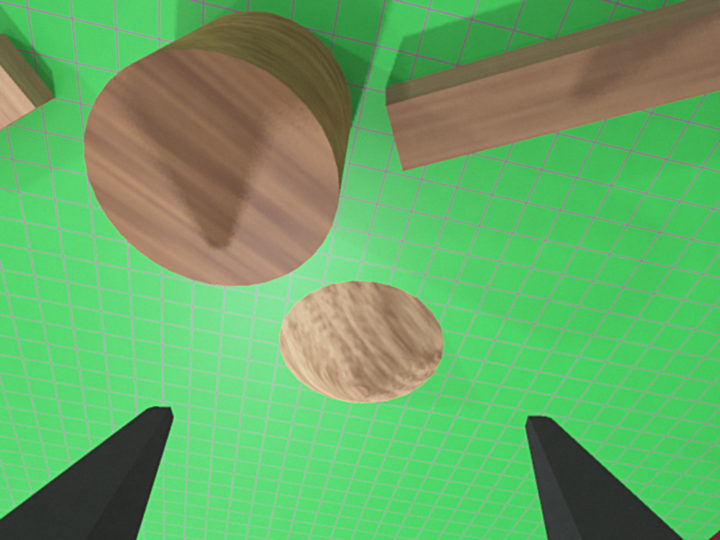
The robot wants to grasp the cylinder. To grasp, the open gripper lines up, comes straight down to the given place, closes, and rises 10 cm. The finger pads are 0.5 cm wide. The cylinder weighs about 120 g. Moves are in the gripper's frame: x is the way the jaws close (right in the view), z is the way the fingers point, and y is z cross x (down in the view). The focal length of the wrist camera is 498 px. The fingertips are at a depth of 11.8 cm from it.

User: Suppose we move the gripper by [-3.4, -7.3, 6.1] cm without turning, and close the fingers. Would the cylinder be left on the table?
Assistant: Yes
